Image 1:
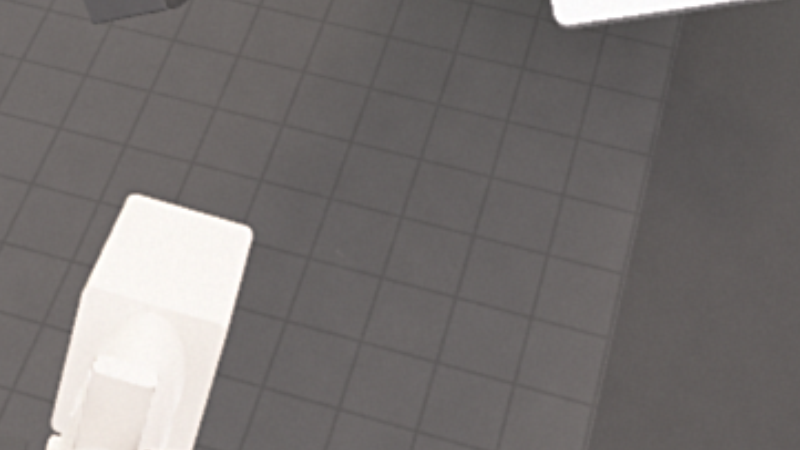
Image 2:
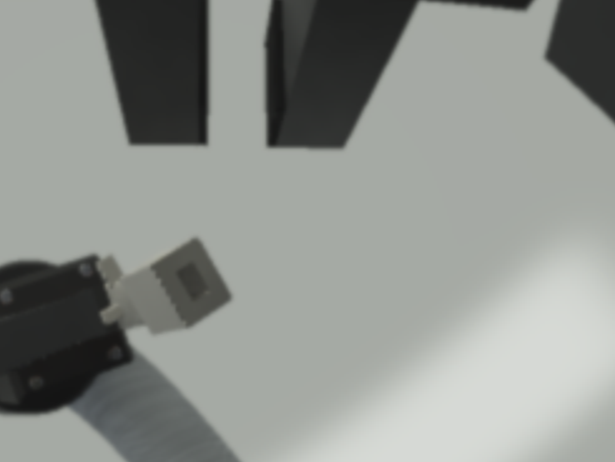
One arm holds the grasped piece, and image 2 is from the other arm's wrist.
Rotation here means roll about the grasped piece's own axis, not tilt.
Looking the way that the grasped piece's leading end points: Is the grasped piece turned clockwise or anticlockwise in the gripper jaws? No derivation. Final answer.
clockwise
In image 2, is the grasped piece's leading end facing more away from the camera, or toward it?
toward
